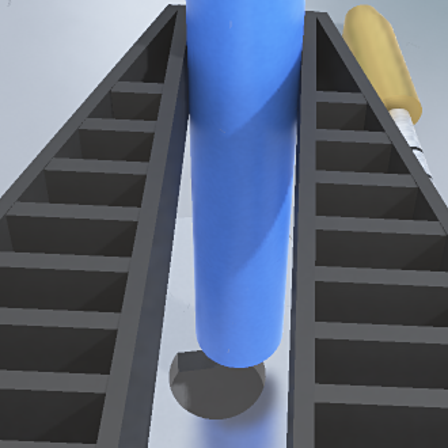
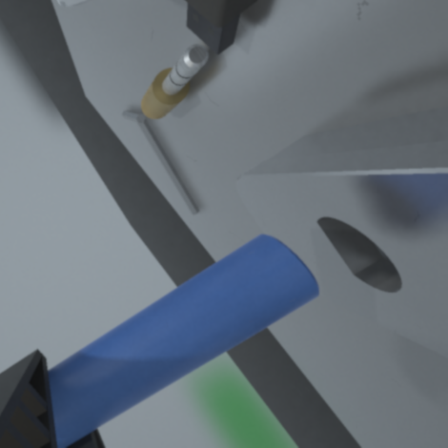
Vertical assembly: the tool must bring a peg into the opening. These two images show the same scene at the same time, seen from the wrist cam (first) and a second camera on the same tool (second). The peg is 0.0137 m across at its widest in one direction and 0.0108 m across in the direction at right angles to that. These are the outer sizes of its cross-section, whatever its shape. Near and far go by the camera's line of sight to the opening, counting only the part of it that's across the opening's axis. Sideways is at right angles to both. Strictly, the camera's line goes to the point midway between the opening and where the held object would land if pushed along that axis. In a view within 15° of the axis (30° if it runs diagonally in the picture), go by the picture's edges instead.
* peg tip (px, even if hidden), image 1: (239, 331)
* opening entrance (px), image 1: (217, 374)
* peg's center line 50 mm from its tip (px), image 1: (243, 107)
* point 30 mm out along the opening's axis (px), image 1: (217, 262)
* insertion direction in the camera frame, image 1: [-0.05, 0.74, 0.67]
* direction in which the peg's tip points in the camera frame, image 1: [-0.05, 0.74, 0.67]
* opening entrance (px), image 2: (354, 253)
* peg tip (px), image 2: (289, 263)
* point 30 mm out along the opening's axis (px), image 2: (203, 344)
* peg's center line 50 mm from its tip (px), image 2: (65, 401)
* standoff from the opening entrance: 9.0 mm
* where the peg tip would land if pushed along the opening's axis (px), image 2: (335, 234)
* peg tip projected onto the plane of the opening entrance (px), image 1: (238, 362)

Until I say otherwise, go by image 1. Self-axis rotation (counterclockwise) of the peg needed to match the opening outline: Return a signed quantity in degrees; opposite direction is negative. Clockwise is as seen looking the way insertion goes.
10

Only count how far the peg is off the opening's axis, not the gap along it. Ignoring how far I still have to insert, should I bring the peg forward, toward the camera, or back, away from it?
I should bring it forward.

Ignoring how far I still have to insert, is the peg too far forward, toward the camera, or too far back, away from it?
It's too far back.

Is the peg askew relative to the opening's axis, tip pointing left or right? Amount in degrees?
0 degrees
